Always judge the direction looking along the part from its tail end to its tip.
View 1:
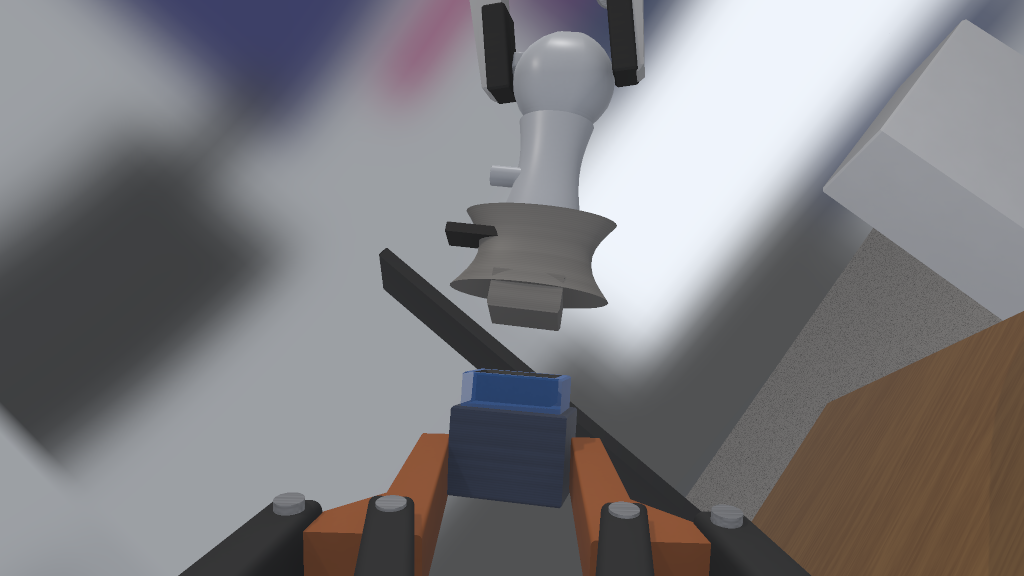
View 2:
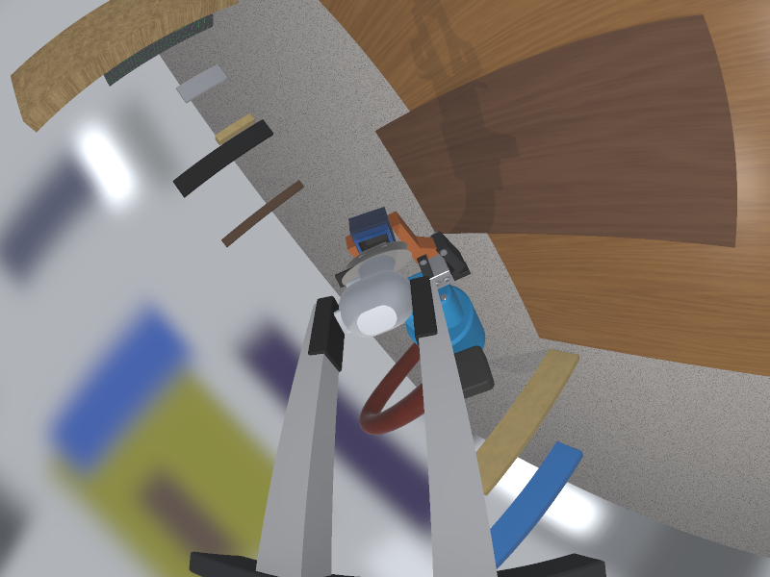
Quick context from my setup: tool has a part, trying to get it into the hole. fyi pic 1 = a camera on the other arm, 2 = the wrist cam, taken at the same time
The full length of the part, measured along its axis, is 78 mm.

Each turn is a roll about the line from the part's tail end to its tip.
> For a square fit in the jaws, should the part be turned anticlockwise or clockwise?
clockwise
